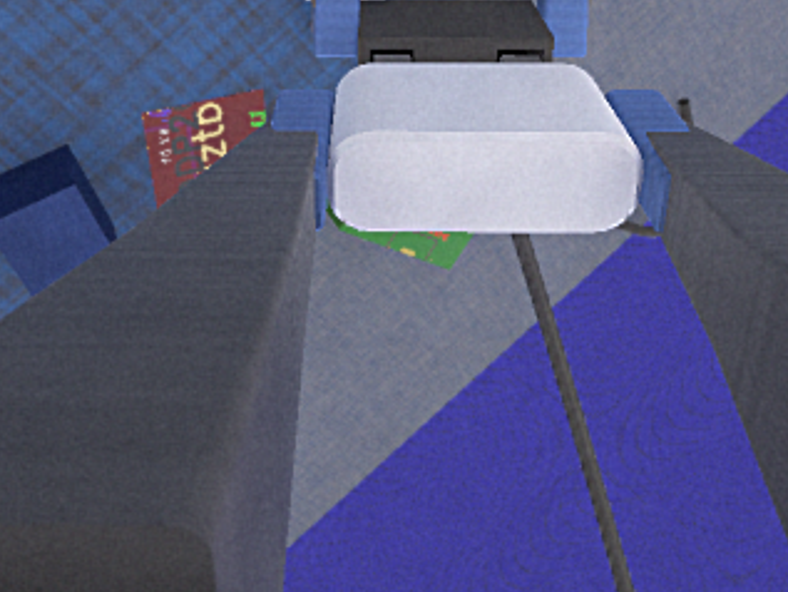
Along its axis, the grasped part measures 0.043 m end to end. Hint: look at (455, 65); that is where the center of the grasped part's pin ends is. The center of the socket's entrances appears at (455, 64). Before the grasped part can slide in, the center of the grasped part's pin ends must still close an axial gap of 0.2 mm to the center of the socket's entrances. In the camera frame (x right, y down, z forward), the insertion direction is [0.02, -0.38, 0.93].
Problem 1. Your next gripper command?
It's lined up and straight, so slide it straight in.
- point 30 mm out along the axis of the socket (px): (473, 141)
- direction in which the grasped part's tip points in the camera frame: [0.02, -0.38, 0.93]
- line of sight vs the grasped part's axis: 21.7 degrees
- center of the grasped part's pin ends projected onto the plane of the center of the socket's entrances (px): (455, 64)
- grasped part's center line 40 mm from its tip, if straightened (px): (482, 176)
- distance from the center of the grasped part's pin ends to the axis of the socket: 0.0 mm
